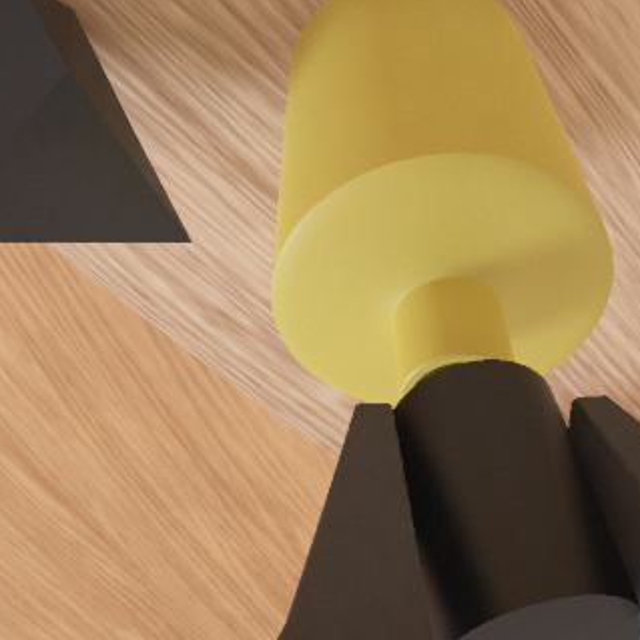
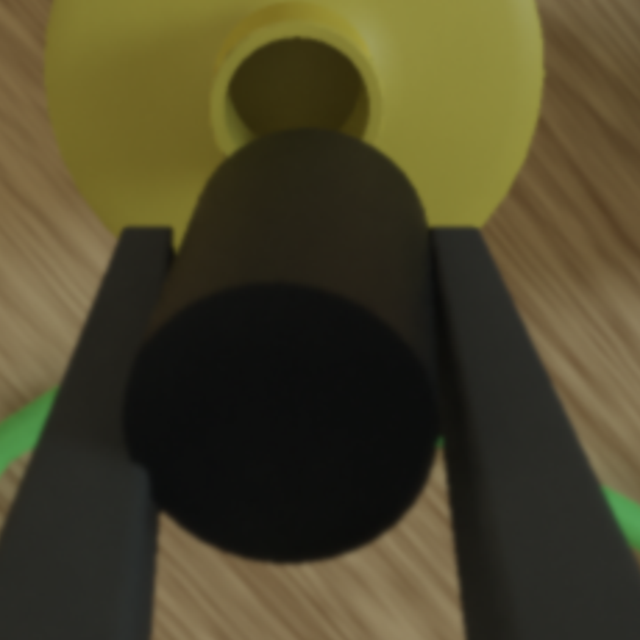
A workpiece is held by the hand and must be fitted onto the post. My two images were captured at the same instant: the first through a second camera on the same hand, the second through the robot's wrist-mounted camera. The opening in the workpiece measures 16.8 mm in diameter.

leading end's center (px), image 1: [471, 422]
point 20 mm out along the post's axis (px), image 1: [477, 521]
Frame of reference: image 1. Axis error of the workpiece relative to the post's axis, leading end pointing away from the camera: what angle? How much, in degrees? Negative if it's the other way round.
4.7
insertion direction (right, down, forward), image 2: [0.00, -0.19, 0.98]
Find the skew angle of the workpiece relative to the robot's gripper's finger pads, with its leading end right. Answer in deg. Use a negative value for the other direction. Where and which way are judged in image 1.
-5.2
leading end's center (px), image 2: [309, 239]
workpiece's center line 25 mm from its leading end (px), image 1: [524, 600]
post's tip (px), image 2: [296, 108]
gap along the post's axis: 0.0118 m
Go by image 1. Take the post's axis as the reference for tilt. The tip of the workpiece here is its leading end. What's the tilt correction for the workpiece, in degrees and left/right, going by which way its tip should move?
6.1° right
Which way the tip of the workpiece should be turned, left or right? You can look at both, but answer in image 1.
It should be turned to the right.
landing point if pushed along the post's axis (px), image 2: [306, 203]
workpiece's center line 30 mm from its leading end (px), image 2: [281, 416]
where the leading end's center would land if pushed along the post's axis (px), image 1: [460, 349]
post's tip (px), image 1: [459, 395]
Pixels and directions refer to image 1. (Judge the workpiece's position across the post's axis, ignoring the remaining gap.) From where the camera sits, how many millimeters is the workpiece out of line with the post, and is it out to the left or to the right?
0.9 mm, to the right
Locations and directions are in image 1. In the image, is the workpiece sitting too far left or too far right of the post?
Right
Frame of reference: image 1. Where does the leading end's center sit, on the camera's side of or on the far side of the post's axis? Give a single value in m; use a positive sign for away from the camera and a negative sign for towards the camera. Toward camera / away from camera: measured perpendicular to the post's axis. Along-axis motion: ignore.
-0.0089
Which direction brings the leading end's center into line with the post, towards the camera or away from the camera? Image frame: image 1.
away
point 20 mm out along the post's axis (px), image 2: [301, 158]
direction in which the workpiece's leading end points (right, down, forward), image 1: [-0.09, -0.46, 0.88]
